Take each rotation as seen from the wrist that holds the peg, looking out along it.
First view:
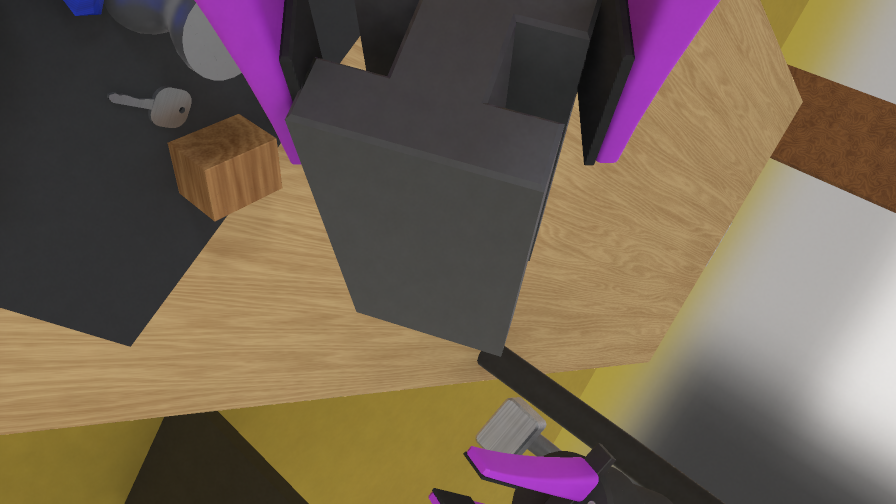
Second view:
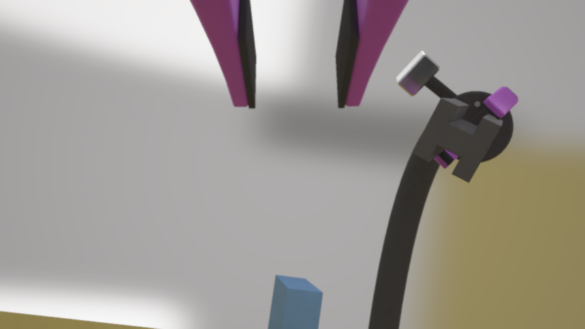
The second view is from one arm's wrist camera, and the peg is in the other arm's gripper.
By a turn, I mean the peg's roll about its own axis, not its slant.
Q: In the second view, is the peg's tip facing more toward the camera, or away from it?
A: toward

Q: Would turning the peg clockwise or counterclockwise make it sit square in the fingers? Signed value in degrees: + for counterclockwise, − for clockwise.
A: 18
